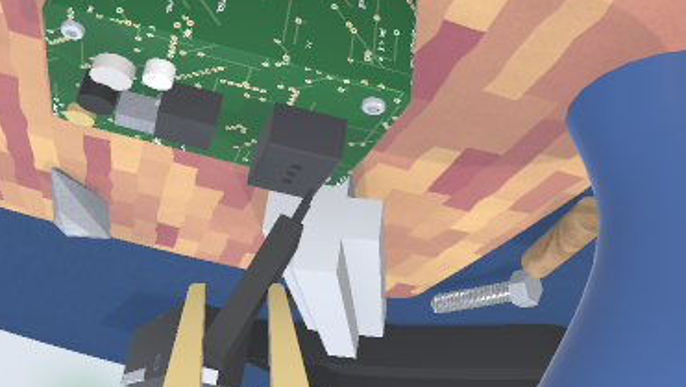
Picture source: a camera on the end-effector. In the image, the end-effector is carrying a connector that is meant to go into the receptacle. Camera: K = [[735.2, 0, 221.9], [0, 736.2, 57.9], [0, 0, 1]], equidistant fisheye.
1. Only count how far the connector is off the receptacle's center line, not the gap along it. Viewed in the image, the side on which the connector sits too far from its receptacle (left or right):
Right

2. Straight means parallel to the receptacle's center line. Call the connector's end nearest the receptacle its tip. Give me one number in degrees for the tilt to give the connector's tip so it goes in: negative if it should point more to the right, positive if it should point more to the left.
+19.9°

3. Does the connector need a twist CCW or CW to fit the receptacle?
It needs a 9.9° twist CW.

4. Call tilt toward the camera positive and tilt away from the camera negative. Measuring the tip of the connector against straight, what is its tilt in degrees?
-2.5°
